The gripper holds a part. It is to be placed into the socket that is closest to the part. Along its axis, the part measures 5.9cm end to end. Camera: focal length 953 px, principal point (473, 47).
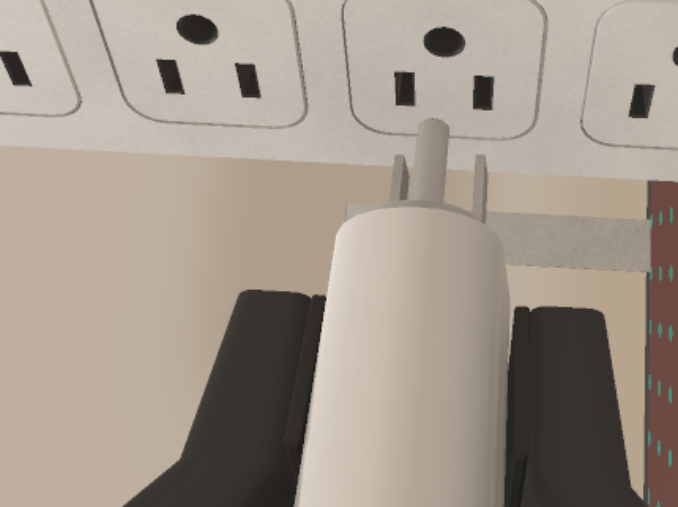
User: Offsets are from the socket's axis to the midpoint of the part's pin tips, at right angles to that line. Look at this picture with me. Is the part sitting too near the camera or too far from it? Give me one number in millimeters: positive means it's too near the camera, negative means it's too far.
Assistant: -6.0 mm
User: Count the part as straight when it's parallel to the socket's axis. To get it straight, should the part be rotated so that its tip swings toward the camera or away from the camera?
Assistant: Away from the camera
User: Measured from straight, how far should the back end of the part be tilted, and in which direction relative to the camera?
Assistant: 7°, toward the camera
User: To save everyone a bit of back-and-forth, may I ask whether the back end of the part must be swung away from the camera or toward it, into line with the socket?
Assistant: Toward
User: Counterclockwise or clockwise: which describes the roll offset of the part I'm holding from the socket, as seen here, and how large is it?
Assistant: Counterclockwise, 6°.
